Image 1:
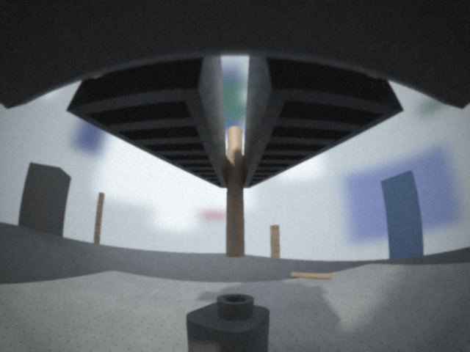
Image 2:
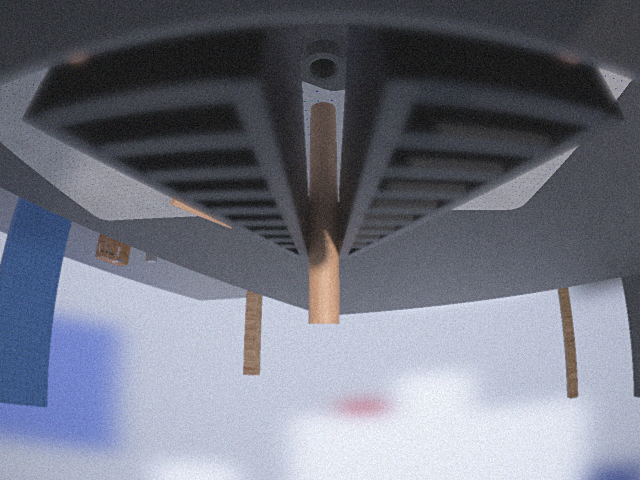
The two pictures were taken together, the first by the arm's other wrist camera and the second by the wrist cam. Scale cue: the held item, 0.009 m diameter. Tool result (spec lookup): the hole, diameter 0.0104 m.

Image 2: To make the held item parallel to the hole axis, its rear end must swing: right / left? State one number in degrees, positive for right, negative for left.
-0.2

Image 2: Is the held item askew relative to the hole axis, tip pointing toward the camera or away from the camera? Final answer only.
toward

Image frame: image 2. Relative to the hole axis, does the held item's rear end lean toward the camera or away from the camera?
away

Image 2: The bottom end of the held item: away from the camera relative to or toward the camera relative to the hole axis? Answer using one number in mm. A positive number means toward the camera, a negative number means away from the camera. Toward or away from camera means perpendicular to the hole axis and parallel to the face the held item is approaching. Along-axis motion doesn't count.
-1.1

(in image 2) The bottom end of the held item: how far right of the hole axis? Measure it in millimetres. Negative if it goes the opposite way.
-0.1

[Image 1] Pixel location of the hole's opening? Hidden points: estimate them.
[235, 298]

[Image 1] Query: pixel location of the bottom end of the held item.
[235, 257]

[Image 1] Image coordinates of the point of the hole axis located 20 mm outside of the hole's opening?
[235, 258]

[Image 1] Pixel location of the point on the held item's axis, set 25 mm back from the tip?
[235, 206]

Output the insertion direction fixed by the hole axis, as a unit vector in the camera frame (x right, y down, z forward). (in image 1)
[0.00, 0.95, -0.32]

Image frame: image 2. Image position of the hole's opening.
[323, 69]

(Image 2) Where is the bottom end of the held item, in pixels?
[323, 109]

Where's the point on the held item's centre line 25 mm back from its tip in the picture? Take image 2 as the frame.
[323, 172]

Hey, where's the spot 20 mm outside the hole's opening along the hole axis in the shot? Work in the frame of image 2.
[323, 106]

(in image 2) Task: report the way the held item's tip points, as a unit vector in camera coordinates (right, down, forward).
[0.00, -0.96, 0.26]

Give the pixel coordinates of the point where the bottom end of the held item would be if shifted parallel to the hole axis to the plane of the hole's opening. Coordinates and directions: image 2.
[323, 71]

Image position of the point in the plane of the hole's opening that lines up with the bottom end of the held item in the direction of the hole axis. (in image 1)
[235, 297]

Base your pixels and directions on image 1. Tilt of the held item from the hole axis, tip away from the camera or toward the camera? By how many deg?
5.8° toward

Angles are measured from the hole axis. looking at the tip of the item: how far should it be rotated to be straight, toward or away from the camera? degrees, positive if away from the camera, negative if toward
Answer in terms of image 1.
+5.8°

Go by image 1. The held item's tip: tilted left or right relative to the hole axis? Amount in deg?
0.2° right
